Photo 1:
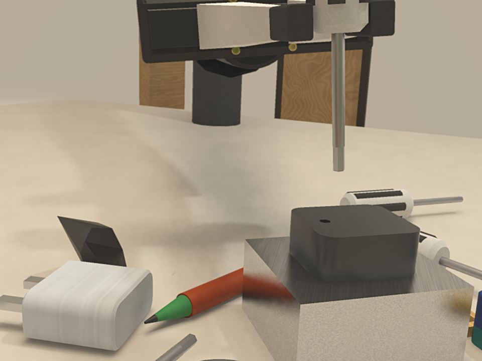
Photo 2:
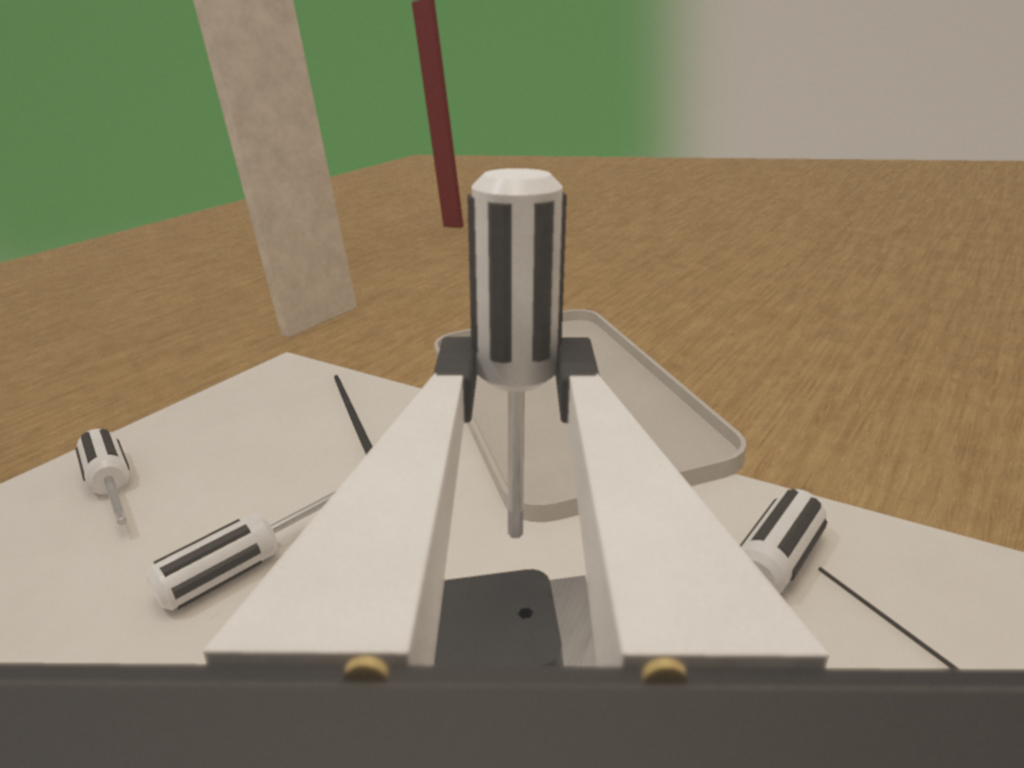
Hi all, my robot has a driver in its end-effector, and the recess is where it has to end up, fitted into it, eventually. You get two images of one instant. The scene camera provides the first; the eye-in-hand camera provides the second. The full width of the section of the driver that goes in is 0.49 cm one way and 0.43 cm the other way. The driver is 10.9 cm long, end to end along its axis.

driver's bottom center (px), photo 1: x=338, y=170
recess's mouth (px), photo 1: x=325, y=221
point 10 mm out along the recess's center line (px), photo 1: x=326, y=198
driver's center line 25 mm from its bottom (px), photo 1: x=338, y=108
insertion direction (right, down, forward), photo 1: [-0.04, 0.97, 0.24]
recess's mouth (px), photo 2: x=525, y=613
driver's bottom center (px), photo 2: x=515, y=534
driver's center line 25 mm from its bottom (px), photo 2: x=515, y=466
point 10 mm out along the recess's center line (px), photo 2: x=522, y=589
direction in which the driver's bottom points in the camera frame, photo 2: [0.00, 0.90, 0.43]
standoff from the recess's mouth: 24.3 mm
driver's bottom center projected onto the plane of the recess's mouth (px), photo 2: x=522, y=593
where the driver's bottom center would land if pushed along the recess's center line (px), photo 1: x=334, y=227
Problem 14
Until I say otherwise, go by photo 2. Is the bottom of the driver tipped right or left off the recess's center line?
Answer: left
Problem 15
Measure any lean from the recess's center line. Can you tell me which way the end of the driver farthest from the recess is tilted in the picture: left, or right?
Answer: Right
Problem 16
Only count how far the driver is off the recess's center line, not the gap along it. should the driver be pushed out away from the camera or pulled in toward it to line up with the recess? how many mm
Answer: pulled in toward the camera, 8.8 mm
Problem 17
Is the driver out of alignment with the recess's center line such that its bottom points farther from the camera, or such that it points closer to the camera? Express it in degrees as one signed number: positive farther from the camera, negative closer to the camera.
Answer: 0
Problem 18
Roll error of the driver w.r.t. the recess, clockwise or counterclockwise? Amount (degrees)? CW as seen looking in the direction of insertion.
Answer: 5° clockwise
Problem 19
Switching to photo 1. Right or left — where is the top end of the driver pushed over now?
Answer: It is pushed over to the left.
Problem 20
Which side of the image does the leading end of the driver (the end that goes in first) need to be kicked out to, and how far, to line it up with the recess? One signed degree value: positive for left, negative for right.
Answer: 5°
